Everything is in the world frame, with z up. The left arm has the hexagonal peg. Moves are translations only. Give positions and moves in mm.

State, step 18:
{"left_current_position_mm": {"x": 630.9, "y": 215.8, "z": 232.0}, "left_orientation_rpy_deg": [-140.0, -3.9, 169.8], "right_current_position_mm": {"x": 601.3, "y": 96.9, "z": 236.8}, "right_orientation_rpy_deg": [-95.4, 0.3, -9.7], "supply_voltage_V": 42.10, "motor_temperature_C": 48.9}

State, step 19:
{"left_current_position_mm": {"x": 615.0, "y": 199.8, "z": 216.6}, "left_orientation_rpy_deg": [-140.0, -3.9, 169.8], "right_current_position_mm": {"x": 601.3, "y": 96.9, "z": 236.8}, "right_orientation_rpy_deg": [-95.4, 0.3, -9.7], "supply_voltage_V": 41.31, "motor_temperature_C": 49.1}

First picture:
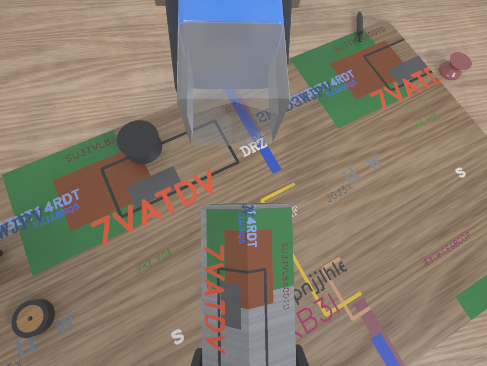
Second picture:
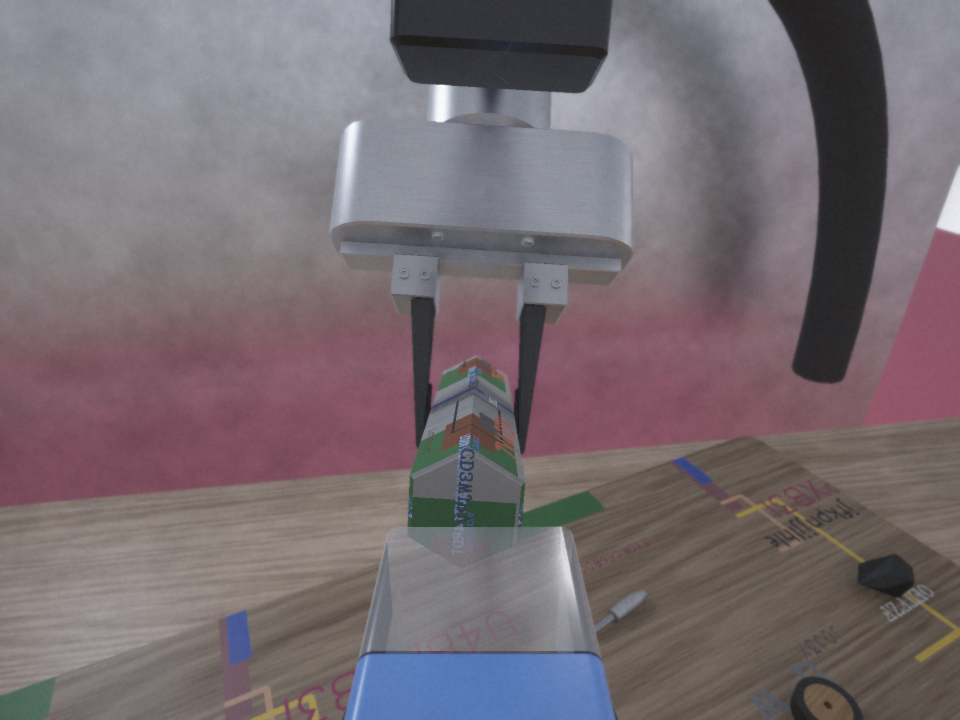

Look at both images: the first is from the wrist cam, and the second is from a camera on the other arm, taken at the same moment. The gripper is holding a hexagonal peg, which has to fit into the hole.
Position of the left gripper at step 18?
{"x": 630.9, "y": 215.8, "z": 232.0}

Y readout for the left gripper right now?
199.8 mm
